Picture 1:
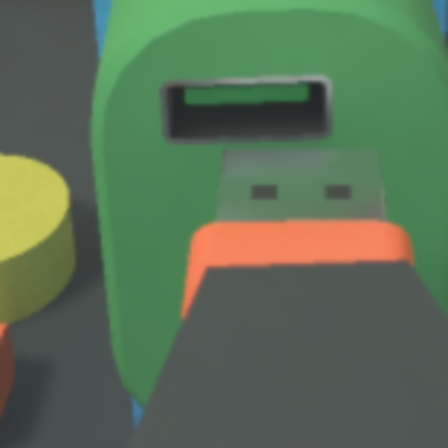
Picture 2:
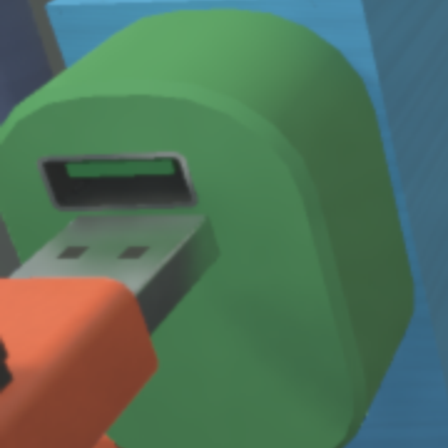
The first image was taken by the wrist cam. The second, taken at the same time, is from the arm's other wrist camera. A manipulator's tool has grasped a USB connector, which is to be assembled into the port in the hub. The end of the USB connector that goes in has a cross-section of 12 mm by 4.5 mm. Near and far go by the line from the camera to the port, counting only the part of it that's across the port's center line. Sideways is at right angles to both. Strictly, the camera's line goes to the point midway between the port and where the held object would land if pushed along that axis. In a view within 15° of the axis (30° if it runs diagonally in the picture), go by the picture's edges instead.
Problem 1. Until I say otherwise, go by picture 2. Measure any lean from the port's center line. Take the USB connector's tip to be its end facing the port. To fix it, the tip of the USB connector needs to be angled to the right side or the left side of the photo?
It needs to be angled to the left side.
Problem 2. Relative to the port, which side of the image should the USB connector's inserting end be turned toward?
Left
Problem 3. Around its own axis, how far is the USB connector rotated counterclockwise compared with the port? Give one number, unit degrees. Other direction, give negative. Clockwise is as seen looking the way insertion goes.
0
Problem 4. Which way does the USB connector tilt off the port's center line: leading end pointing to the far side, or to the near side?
Near side
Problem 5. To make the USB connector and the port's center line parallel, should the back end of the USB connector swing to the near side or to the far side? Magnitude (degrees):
2 degrees to the near side
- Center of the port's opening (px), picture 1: (246,110)
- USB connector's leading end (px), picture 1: (301,171)
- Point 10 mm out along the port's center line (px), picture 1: (248,187)
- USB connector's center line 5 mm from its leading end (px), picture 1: (301,211)
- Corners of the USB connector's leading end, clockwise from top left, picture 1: (222,147), (380,146), (380,195), (225,195)
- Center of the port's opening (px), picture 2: (118,182)
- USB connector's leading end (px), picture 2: (151,234)
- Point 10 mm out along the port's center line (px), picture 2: (49,248)
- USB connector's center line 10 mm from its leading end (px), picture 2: (78,308)
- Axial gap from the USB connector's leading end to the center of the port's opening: 3.7 mm
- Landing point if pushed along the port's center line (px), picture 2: (172,210)
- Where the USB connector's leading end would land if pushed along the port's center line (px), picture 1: (299,143)
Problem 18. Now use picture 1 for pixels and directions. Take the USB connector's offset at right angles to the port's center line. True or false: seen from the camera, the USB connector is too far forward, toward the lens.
False
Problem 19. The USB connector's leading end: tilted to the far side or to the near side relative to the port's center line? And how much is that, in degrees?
0 degrees
